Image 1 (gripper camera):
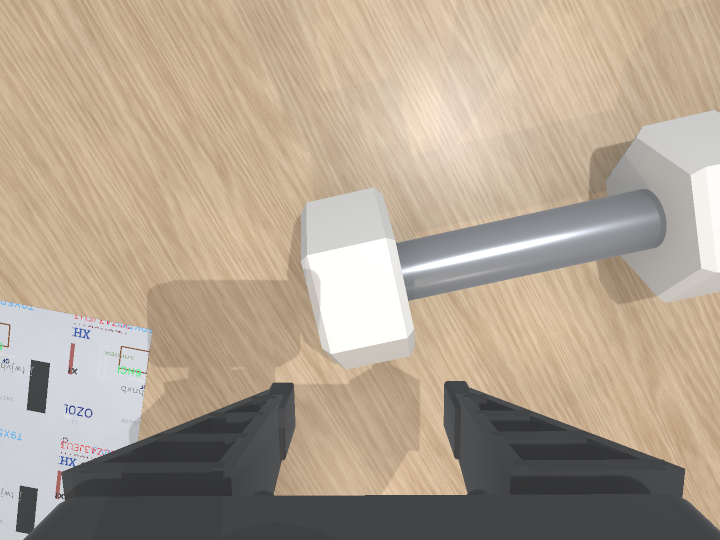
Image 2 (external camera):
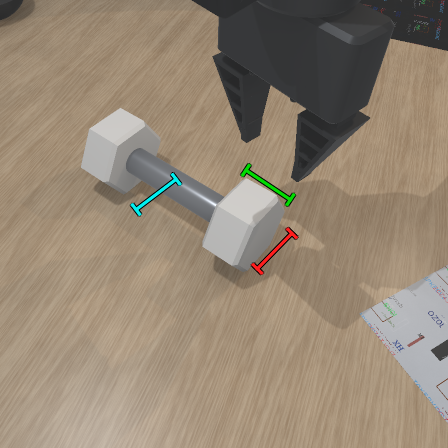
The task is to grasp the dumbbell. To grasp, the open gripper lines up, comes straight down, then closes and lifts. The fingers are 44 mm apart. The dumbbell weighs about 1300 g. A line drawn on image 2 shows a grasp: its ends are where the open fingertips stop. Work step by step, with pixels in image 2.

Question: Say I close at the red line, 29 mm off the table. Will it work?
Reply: Open fingertips: (257, 268) and (291, 233)
Way in: clear.
Between the pads: nothing. They close 7 mm to the side of it.
Answer: No
